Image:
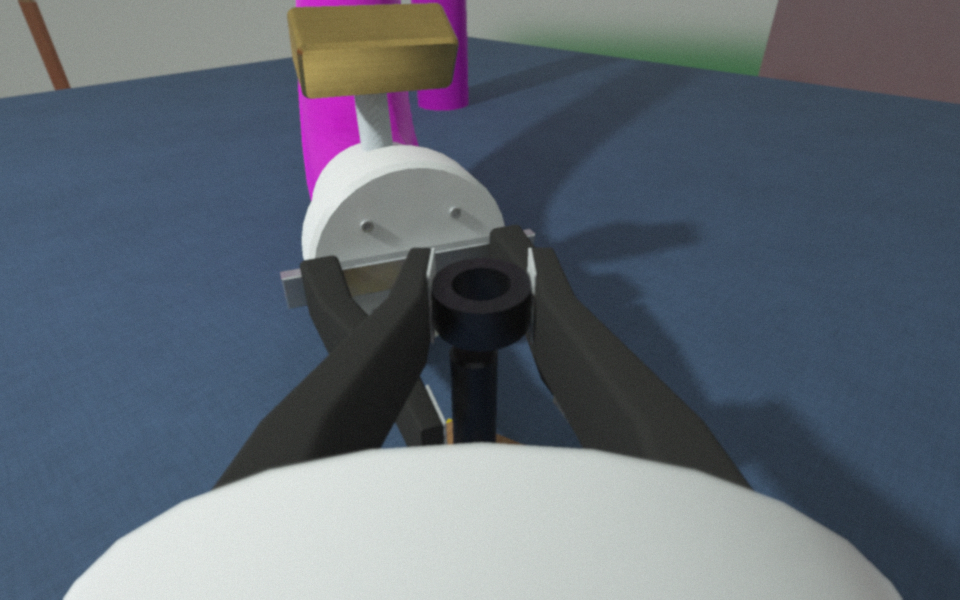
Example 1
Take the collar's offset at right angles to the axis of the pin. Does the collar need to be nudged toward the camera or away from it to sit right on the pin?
Toward it

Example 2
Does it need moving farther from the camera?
No.

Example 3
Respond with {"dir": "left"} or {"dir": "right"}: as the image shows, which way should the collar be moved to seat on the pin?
{"dir": "left"}

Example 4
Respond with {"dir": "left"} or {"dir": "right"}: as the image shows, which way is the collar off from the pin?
{"dir": "right"}

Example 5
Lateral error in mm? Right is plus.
2.1 mm

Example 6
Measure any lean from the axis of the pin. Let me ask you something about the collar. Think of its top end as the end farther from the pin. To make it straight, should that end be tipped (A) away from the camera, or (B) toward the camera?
A
